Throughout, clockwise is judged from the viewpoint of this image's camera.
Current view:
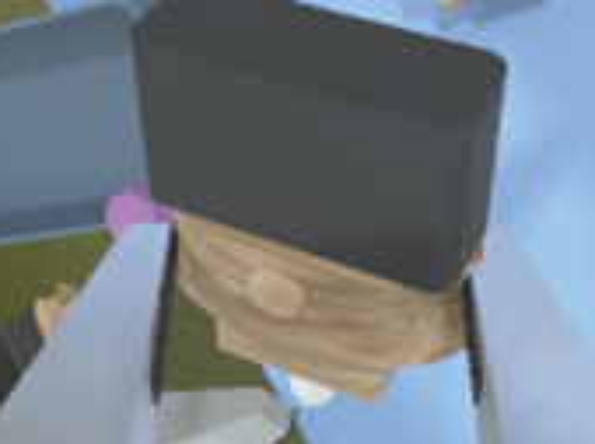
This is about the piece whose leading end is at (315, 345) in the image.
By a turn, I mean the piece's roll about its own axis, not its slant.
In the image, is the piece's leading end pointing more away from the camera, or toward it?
Away
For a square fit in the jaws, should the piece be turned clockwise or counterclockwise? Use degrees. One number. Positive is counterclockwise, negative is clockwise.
25.8
